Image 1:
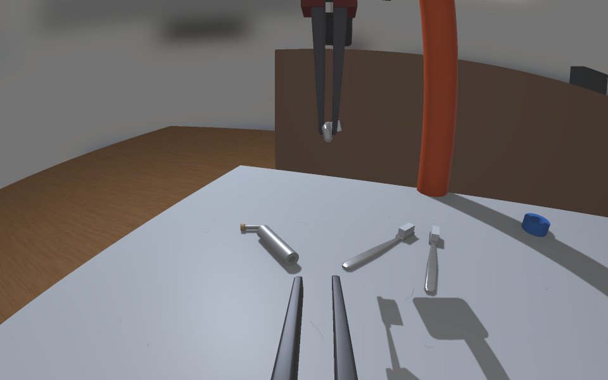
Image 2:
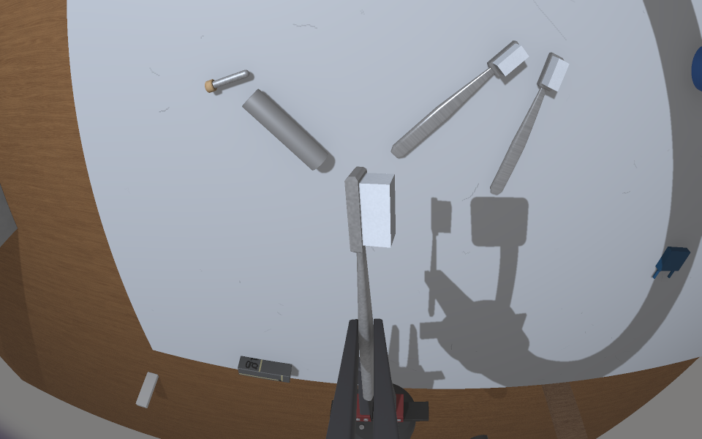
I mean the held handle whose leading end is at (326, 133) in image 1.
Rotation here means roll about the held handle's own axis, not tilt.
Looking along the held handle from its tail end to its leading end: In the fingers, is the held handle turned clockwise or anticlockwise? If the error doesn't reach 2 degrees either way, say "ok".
Clockwise
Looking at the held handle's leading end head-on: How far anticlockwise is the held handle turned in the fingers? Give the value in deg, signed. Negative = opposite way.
13
